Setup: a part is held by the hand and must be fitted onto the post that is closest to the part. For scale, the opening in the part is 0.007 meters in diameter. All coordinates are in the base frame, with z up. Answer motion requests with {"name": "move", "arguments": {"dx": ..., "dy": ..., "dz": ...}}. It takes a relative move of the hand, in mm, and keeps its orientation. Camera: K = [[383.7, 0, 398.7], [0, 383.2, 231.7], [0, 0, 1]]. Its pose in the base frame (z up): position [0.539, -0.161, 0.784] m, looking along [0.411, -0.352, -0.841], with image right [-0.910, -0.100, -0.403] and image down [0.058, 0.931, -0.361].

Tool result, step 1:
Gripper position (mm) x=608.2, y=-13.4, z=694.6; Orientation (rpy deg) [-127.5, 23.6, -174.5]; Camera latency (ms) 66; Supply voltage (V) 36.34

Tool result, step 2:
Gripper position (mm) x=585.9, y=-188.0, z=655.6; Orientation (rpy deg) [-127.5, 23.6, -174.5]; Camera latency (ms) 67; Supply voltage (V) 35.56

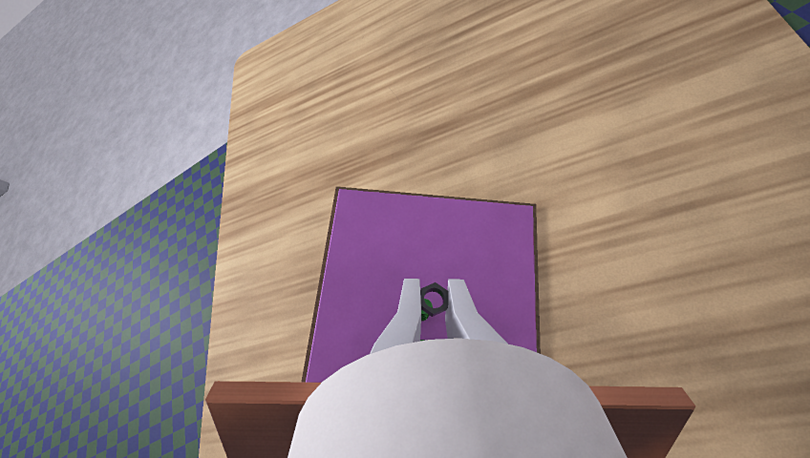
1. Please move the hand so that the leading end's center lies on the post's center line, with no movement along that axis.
{"name": "move", "arguments": {"dx": 2.0, "dy": 0.2, "dz": 0.9}}
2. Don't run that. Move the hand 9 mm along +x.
{"name": "move", "arguments": {"dx": 9.0, "dy": 0.0, "dz": 0.0}}
